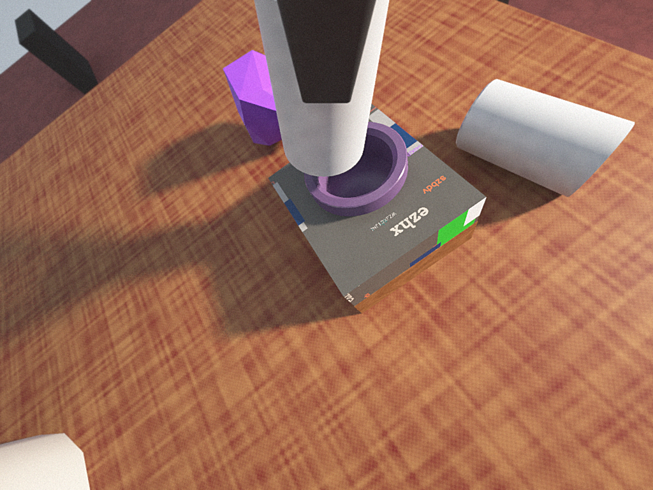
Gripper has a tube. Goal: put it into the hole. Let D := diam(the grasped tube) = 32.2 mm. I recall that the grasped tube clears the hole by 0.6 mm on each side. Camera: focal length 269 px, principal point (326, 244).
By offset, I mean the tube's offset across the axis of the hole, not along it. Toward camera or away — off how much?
5 mm away from the camera.
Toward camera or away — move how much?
5 mm toward the camera.
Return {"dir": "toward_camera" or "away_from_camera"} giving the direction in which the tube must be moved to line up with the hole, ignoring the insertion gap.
{"dir": "toward_camera"}
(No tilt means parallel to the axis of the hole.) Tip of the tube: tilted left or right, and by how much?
Left by 17°
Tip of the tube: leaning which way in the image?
Left
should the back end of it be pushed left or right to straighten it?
left
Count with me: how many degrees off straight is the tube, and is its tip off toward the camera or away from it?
5 degrees, away from the camera.
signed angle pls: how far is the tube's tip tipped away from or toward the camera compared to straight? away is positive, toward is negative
+5°
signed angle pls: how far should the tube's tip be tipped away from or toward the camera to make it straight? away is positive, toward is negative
-5°
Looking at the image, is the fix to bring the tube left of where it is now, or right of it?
The fix is to bring it right.
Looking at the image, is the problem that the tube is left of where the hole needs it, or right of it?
It's left of it.
